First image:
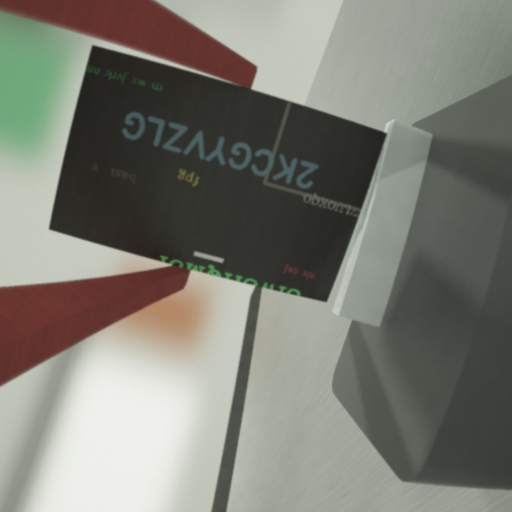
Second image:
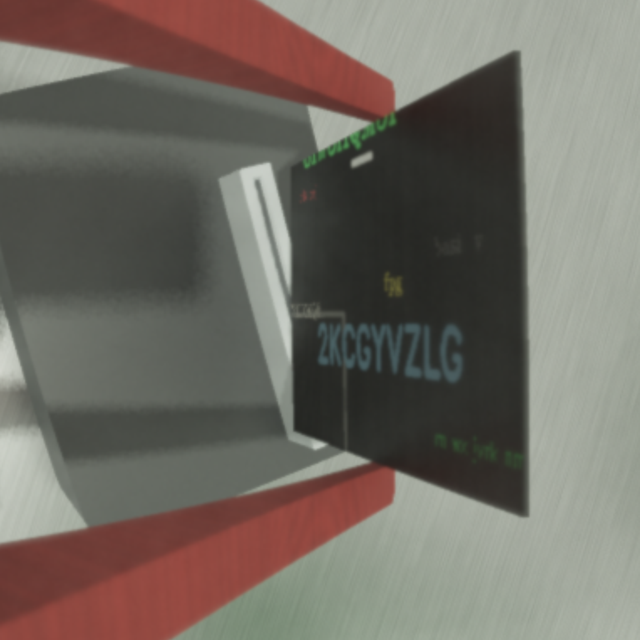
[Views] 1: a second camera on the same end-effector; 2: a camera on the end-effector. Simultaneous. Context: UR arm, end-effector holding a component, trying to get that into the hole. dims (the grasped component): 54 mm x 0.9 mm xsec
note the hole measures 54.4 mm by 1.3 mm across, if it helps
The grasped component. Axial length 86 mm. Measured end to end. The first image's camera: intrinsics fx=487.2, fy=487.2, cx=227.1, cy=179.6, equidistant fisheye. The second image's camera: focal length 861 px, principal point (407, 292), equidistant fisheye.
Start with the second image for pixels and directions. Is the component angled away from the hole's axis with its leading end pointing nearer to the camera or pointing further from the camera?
further
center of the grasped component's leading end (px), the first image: (357, 220)
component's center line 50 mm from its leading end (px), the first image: (191, 174)
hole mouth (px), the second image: (291, 308)
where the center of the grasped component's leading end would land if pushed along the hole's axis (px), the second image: (289, 298)
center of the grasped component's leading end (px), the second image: (292, 298)
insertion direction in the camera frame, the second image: [-0.51, 0.01, 0.86]
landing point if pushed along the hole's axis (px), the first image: (363, 222)
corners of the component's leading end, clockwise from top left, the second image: (290, 173), (294, 174), (297, 424), (292, 424)
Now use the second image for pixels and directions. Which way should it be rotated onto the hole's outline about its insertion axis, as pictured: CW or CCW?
CCW
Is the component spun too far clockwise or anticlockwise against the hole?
clockwise
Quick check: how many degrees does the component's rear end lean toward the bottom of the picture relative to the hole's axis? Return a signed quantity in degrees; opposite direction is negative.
-1
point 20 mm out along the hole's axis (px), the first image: (301, 195)
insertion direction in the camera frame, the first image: [0.95, 0.30, 0.01]
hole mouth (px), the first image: (365, 216)
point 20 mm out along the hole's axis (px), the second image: (333, 308)
